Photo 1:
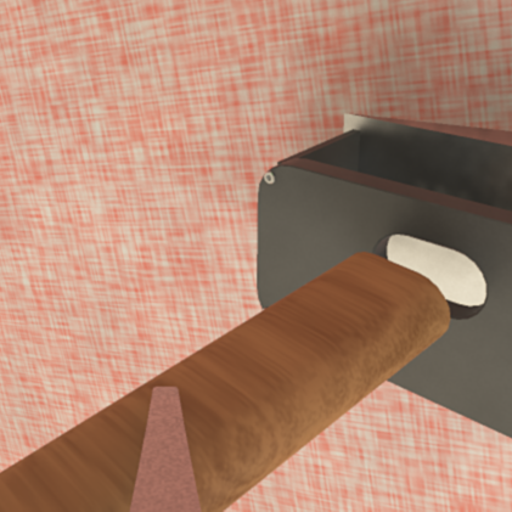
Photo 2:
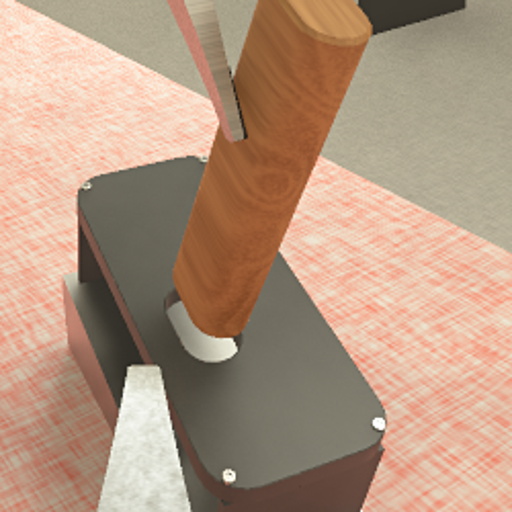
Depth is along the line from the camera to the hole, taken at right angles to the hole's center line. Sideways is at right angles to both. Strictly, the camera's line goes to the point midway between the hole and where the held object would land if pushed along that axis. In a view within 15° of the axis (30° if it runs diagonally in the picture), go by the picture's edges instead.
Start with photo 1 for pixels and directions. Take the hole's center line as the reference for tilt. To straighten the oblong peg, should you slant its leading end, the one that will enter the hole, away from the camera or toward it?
away
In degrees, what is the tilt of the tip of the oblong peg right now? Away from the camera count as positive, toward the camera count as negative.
-8°
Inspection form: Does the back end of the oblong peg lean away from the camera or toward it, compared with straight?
The back end leans 8° away from the camera.
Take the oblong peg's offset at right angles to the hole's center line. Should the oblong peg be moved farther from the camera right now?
No
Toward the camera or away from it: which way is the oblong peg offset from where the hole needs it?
Away
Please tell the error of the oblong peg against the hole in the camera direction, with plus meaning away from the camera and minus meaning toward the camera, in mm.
+1.1 mm
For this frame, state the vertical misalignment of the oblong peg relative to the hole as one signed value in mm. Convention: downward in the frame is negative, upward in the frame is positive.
+1.2 mm
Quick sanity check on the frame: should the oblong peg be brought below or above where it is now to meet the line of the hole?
Below
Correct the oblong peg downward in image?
Yes
